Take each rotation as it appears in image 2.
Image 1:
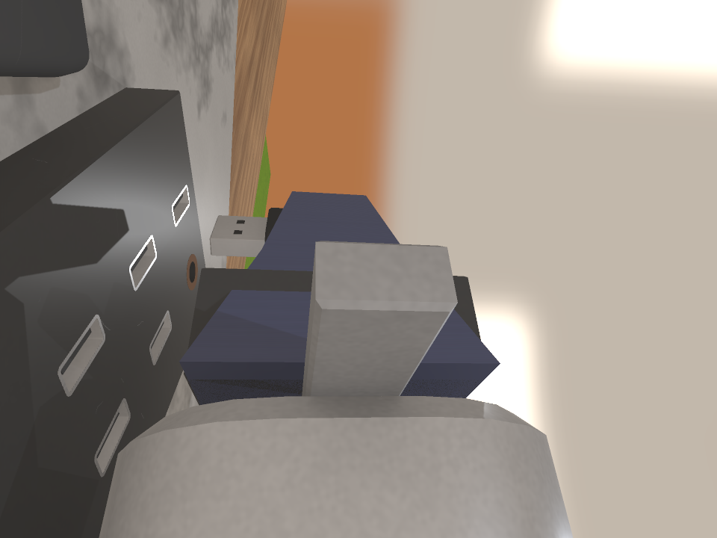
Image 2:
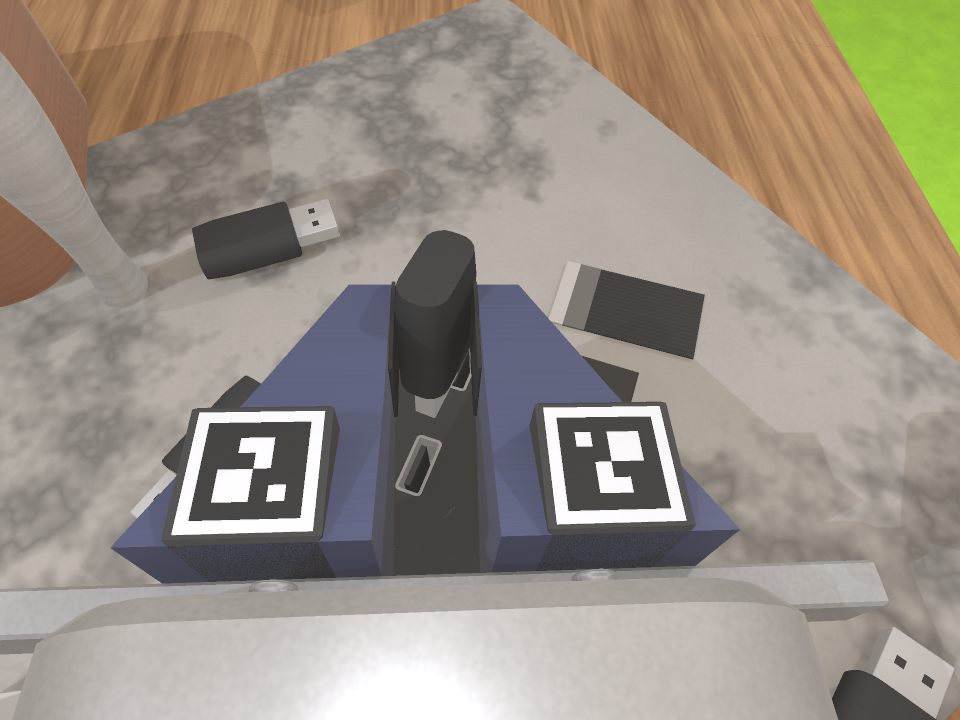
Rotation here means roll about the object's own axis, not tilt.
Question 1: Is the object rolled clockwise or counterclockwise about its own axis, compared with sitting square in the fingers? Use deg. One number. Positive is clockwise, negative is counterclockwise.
24.7
